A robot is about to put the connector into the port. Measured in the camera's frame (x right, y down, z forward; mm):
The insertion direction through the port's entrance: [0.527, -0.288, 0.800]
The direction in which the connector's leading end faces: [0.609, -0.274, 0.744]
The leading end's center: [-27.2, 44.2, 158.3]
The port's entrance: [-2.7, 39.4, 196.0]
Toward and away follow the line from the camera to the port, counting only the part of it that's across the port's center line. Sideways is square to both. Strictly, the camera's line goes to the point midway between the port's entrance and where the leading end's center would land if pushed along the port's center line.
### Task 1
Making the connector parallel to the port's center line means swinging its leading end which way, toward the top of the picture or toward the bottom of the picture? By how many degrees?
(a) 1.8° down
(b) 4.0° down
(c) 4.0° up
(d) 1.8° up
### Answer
c

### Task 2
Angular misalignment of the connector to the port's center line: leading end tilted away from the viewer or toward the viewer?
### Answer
Toward

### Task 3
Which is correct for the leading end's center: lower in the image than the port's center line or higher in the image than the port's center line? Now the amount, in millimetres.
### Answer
Higher, 6.5 mm

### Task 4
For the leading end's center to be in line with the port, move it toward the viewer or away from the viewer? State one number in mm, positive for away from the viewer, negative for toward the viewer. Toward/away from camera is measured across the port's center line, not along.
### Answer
5.1
